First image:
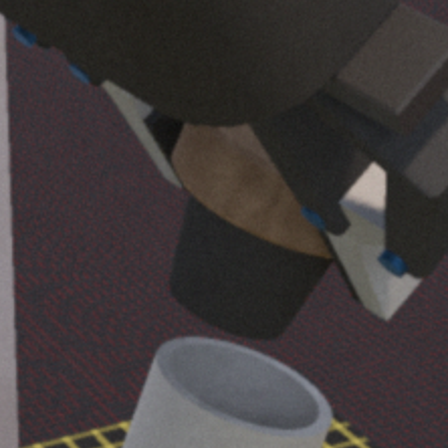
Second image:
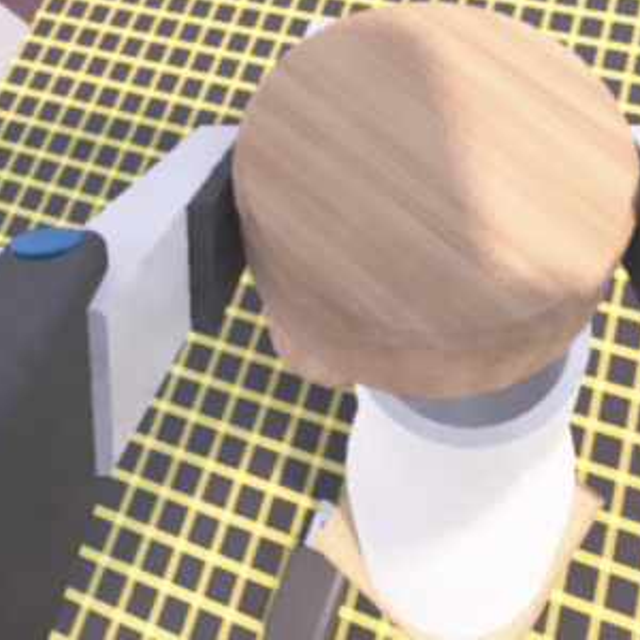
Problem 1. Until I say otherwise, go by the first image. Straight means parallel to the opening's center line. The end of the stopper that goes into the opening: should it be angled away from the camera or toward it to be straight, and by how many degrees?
Toward the camera, 2°

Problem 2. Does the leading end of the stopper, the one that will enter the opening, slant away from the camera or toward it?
away

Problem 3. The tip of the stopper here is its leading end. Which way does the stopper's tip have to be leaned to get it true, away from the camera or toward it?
Toward

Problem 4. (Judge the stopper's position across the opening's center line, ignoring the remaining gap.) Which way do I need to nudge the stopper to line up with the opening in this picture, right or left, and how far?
Right, 7.8 mm

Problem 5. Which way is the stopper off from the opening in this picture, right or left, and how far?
Left, 7.8 mm

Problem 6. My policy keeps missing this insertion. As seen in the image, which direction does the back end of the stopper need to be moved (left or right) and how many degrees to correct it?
Left, 3 degrees

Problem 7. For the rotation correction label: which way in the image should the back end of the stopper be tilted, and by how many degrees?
Left, 3°
